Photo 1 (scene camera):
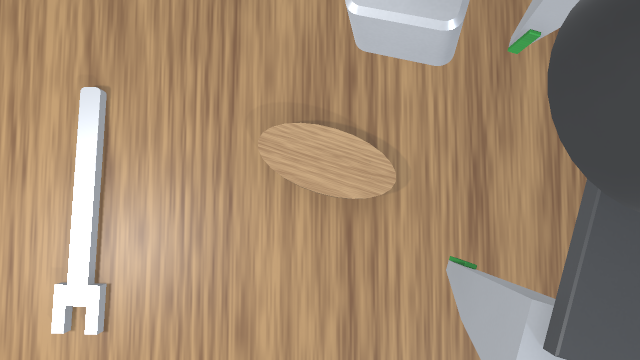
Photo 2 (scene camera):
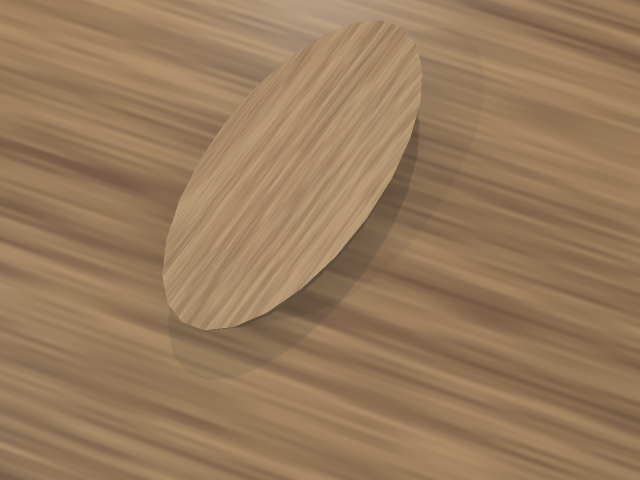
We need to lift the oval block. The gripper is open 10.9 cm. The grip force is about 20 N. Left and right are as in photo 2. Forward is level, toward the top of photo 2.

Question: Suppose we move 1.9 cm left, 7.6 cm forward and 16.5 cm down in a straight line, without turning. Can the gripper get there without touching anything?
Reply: No.
